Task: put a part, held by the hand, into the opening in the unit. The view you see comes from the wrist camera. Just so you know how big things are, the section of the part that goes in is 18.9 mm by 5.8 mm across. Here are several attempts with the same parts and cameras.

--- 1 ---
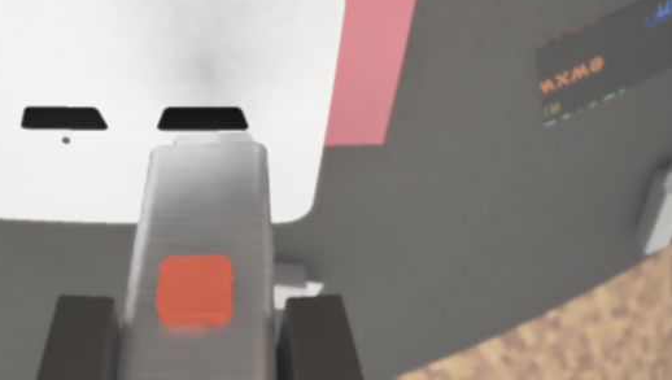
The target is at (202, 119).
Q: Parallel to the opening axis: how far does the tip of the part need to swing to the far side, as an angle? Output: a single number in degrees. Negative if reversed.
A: -0.1
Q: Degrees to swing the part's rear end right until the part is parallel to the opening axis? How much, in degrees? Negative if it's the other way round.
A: 3.0
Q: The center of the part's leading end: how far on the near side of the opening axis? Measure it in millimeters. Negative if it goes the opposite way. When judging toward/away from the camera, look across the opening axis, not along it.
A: 0.1
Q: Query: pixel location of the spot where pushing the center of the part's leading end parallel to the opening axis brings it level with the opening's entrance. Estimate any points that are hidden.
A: (213, 118)

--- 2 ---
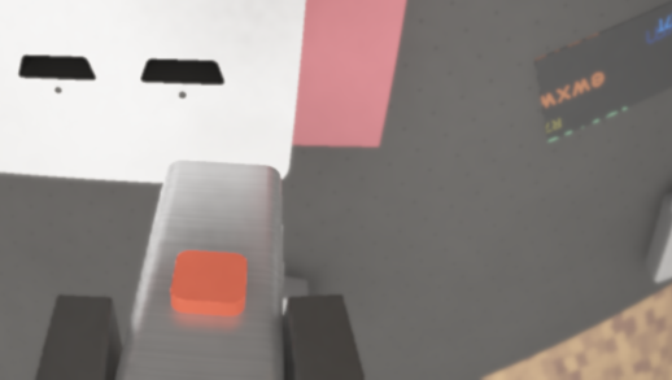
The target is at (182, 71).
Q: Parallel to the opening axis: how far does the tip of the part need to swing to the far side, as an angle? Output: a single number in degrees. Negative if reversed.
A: -4.7
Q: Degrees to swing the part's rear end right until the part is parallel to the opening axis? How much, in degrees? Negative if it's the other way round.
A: 2.4
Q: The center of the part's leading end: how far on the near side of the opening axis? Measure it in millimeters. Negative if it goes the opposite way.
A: -9.9
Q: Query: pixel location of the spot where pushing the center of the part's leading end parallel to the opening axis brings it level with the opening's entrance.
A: (228, 111)

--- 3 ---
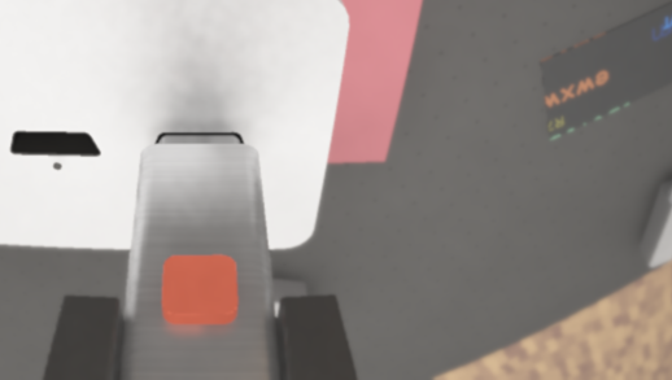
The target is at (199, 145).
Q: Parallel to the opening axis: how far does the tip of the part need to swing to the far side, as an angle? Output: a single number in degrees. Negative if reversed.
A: 0.0
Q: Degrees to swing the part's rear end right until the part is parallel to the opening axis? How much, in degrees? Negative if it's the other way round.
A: 0.0
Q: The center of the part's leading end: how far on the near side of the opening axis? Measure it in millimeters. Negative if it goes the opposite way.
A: 0.0
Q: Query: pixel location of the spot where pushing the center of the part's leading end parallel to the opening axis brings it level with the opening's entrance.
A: (199, 145)

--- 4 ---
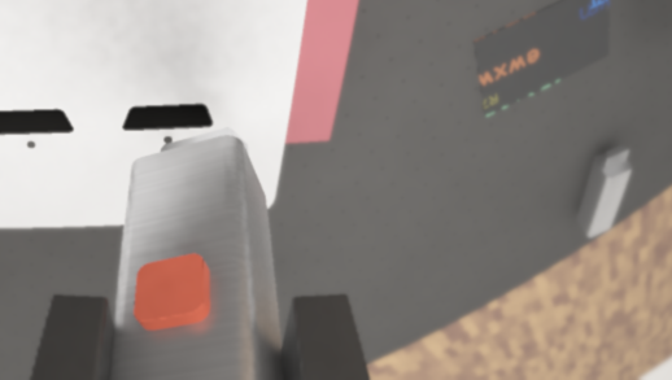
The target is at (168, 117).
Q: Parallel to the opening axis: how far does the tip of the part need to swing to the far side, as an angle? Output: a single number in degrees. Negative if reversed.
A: -0.7
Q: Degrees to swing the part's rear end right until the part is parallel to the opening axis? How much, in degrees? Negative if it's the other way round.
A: 6.7
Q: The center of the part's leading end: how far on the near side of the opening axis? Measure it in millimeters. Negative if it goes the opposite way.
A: -0.6
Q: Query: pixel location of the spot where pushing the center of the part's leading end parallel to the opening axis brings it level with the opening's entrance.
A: (194, 115)

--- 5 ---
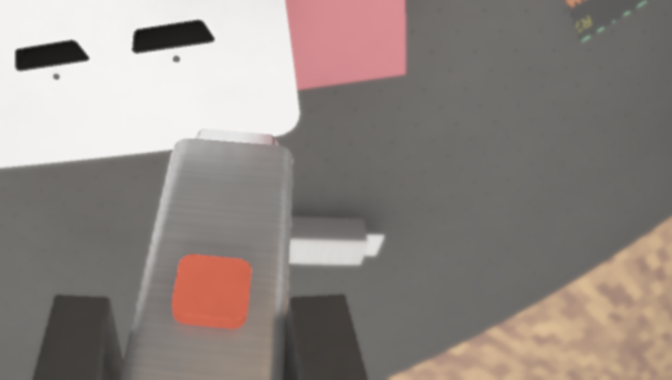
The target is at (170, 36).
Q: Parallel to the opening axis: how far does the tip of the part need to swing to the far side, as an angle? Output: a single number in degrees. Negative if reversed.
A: 1.6
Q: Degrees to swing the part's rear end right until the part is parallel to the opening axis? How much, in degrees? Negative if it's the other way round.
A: 5.7
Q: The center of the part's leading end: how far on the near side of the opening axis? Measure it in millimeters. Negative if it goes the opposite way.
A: -7.2
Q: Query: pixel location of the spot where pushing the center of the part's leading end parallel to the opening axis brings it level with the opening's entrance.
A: (234, 65)

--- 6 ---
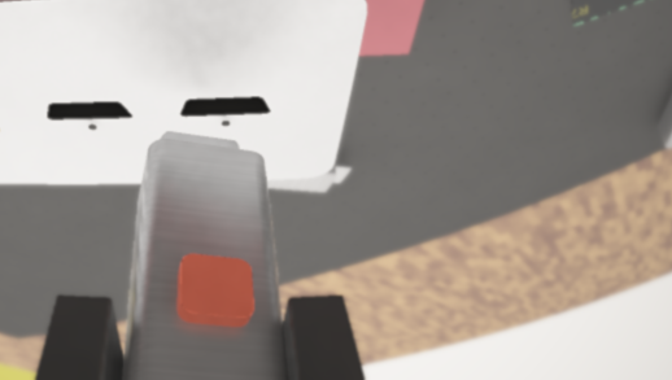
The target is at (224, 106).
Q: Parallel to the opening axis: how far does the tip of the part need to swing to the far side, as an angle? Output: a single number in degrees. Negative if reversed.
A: -16.7
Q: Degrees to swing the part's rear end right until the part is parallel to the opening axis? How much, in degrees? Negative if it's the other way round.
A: -0.8
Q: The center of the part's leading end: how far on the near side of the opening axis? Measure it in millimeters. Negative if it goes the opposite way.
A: 1.6
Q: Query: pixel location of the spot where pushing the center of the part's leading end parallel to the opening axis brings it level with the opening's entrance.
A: (199, 102)

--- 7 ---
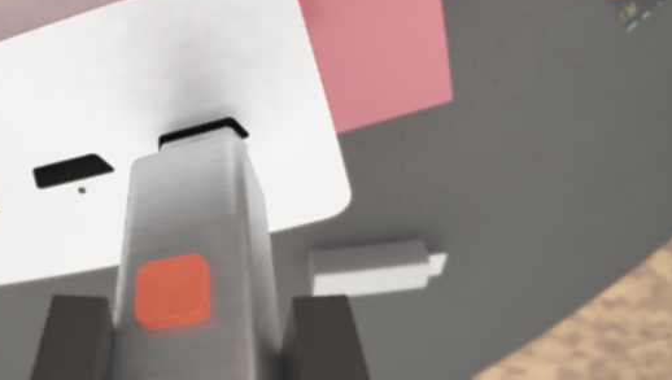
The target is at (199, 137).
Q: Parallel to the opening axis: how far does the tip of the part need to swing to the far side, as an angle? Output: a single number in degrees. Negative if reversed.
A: 0.0
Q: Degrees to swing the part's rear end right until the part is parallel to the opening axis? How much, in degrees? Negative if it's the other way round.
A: 0.0
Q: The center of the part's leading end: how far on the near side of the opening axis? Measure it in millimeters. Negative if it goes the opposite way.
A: 0.0
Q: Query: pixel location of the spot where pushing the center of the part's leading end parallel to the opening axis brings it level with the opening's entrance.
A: (199, 137)

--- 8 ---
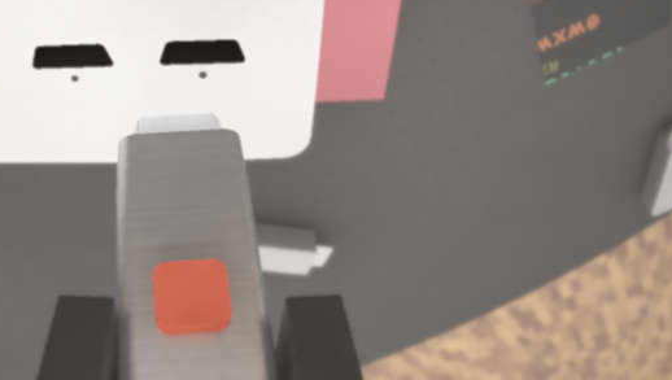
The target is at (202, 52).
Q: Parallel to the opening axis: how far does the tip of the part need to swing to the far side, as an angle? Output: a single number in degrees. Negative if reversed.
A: 5.8
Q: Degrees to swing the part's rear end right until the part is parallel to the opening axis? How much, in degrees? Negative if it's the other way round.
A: -4.5
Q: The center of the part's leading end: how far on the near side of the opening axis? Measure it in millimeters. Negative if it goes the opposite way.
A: -0.8
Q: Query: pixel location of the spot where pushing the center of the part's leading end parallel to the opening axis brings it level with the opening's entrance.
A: (180, 54)
